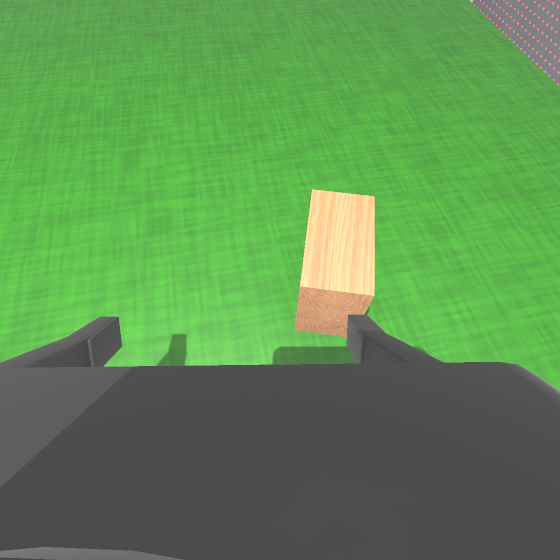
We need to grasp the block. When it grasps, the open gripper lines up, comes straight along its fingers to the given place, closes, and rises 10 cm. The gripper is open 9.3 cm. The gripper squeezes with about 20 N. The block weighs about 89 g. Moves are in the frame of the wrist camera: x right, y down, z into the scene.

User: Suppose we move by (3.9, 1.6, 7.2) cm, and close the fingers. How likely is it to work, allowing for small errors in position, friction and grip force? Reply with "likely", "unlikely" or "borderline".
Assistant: unlikely

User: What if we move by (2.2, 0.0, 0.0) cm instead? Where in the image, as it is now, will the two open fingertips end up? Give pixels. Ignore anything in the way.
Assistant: (174, 331) and (400, 329)

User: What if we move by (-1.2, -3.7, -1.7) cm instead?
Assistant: (66, 236) and (324, 235)

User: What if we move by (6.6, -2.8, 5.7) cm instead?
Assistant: (281, 268) and (443, 267)

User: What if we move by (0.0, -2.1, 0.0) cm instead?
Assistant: (120, 280) and (347, 278)

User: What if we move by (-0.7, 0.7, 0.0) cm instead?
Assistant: (102, 349) and (329, 346)

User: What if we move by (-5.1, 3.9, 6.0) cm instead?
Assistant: (80, 383) and (241, 381)

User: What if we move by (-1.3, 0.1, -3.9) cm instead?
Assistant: (17, 353) and (328, 350)
